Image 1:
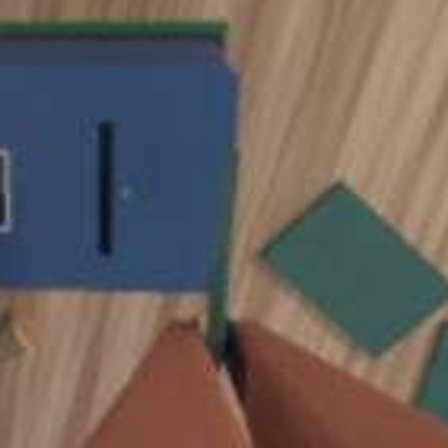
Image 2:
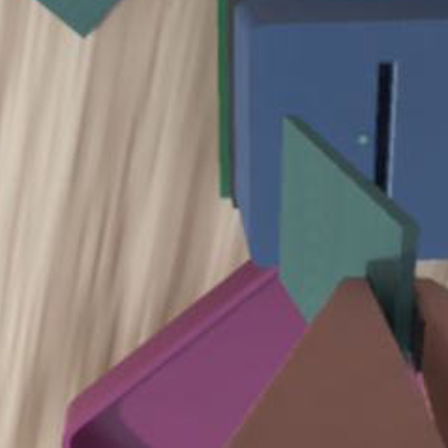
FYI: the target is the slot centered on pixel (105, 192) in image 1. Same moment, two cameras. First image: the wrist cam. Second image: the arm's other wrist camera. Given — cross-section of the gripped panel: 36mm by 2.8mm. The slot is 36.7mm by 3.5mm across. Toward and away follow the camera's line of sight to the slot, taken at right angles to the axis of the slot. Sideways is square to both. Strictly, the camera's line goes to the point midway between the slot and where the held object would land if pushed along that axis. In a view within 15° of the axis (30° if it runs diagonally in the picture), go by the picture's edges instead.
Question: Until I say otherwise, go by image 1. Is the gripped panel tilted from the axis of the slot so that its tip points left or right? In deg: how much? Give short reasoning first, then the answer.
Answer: Tip at x=227, y=227
50 mm back along its center line: x=214, y=340
If it were straight, that would be at x=264, y=342
The difference has a component of 49.7 px left
At about 6.16 px/mm, that's 49.7 / 6.16 = 8.1 mm
Its rear end leans asin(8.1 / 50) = 9° that way, so its tip points right
Answer: right, 9 degrees
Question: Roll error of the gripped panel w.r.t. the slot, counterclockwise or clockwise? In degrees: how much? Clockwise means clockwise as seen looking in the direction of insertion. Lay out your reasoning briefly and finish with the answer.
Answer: Across its tip, its midline runs from x=221, y=226 to x=234, y=228
Matched to the slot, that would run from x=221, y=226 to x=234, y=227
So it's rolled about 1° clockwise
Answer: clockwise, 1 degree
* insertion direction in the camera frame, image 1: [0.08, -0.31, 0.95]
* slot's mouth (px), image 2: x=384, y=138
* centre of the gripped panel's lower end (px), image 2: x=287, y=197
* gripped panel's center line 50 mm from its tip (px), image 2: x=386, y=317
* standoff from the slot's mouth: 28.4 mm
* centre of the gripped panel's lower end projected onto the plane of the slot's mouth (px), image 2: x=269, y=151
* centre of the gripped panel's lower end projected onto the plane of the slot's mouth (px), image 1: x=214, y=185
